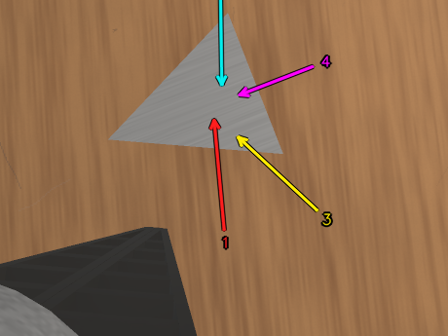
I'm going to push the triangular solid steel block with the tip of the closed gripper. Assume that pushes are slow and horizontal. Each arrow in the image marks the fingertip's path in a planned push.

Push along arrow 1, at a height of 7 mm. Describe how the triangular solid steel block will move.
It slides along with almost no turn.
